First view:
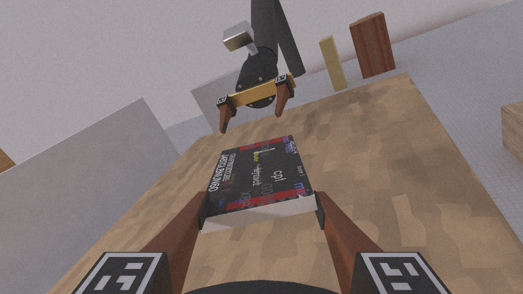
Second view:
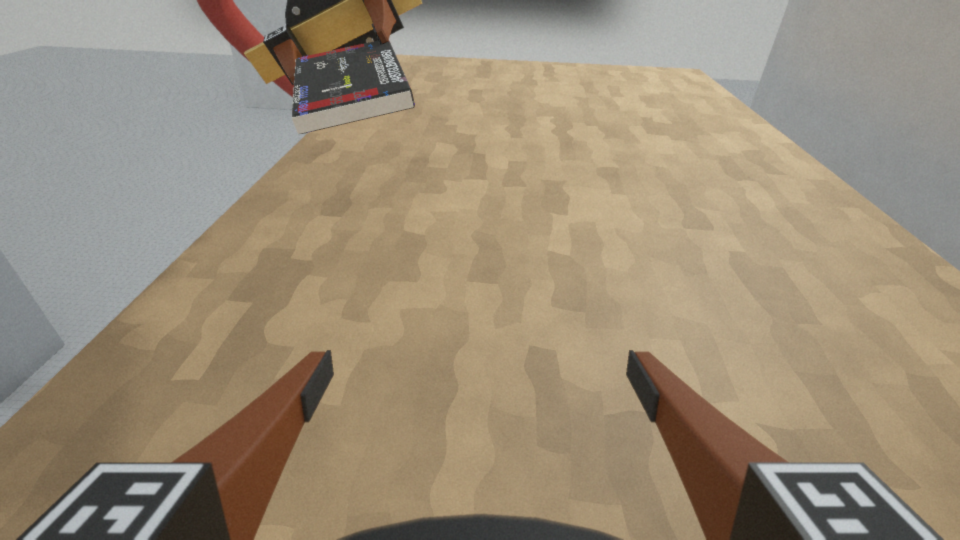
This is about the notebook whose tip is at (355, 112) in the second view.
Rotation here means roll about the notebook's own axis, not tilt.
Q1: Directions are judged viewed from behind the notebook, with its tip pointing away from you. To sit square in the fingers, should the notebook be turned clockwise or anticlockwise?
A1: clockwise
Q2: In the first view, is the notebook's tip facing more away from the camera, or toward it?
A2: away
